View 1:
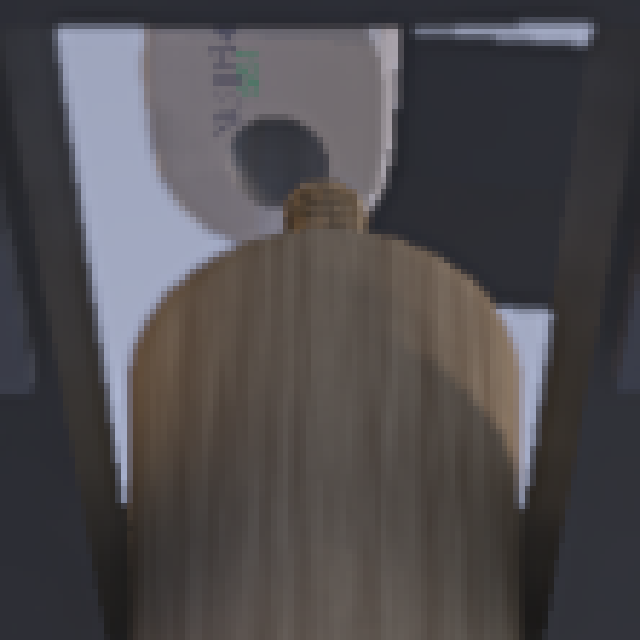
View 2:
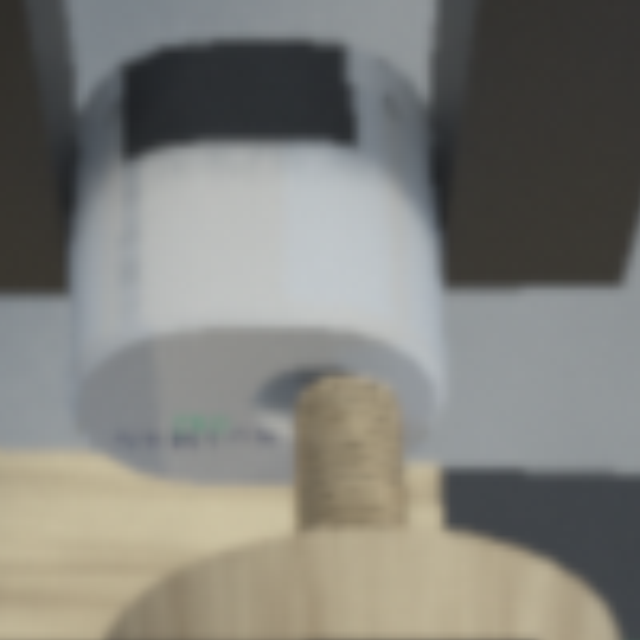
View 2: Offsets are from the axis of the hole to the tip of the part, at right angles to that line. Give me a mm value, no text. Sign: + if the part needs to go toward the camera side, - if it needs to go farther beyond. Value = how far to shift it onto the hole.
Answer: -3
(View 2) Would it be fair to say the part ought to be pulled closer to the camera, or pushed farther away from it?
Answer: pushed
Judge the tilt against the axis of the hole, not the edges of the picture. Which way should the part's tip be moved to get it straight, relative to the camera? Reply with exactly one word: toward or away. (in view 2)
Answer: toward
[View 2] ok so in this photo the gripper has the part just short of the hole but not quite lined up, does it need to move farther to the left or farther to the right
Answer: farther to the left
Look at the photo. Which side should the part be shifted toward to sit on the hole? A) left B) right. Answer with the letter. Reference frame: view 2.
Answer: A
